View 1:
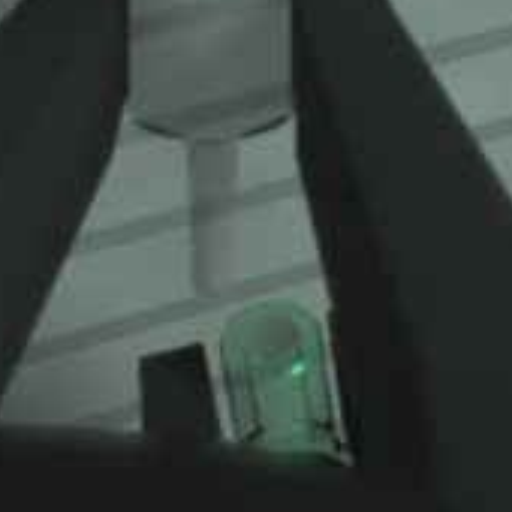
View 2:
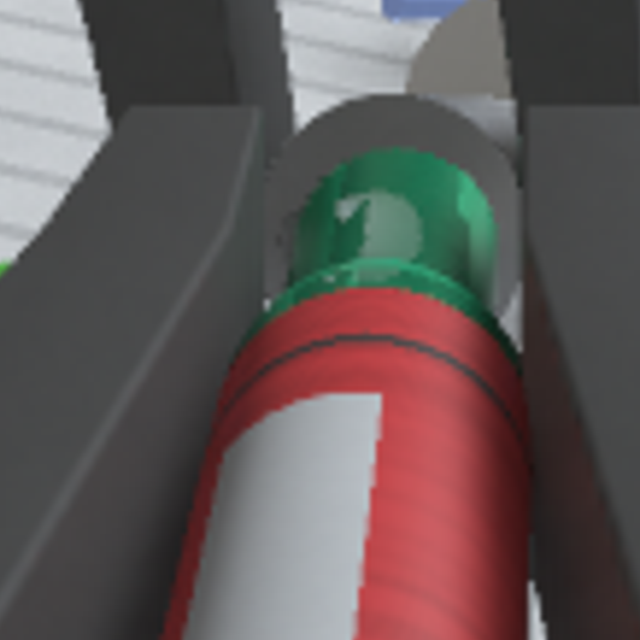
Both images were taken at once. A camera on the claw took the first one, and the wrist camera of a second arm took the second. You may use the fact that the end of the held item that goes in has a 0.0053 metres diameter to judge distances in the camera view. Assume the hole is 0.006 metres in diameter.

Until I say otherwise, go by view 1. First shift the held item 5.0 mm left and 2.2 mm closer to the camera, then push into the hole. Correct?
Not yet. That move goes the wrong way. Swing the held item's tail end 9° left and 18° closer to the camera, pivoting on its tip. Move the held item 5.0 mm right and 2.2 mm closer to the camera. Then push it straight in.
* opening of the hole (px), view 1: x=269, y=337
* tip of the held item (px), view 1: x=212, y=285
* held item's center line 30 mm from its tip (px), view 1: x=211, y=11
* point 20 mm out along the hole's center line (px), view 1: x=247, y=198
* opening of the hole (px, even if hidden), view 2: x=397, y=241
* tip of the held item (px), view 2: x=315, y=242
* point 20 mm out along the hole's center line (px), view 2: x=411, y=128
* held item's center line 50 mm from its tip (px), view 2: x=481, y=222
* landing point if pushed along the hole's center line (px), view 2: x=307, y=285
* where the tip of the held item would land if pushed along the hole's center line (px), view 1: x=220, y=330
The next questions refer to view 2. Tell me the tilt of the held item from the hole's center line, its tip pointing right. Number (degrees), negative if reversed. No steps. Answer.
-12
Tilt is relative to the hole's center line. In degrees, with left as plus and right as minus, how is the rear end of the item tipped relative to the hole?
-12°
